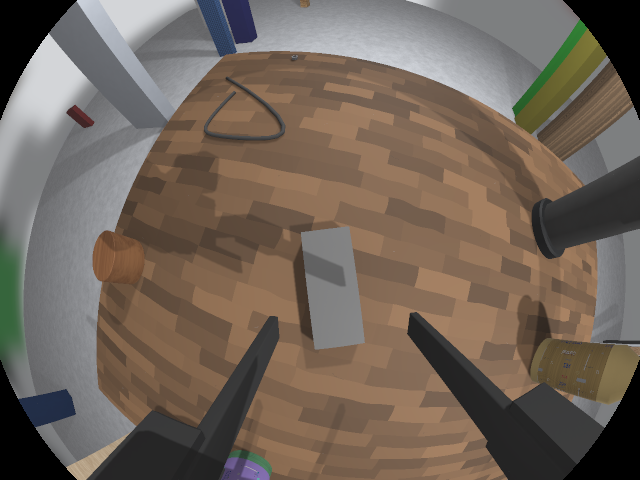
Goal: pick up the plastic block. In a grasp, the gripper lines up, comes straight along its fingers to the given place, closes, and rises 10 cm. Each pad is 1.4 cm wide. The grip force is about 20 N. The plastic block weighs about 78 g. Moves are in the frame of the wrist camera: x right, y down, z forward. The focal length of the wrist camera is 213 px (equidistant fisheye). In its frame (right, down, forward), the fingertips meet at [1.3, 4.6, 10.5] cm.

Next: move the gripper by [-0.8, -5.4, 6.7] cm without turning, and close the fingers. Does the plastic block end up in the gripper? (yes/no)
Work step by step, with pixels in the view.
Open fingertips: [284, 230] and [369, 229]
Their height above the table: 2.5 cm
Way in: clear.
Between the pads: nothing. They close 0.2 cm short of it.
Answer: no

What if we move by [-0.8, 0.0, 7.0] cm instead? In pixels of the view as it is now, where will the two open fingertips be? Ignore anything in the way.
[284, 294] and [367, 293]

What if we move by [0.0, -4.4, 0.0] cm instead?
[276, 244] and [412, 243]

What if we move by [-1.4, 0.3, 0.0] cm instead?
[254, 330] and [382, 330]

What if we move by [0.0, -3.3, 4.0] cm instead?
[288, 258] and [388, 257]

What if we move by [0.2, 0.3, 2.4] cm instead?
[289, 316] and [396, 313]

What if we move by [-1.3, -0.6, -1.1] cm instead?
[248, 323] and [393, 322]

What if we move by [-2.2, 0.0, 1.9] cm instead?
[251, 313] and [363, 314]

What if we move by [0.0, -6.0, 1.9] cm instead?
[283, 216] and [399, 215]
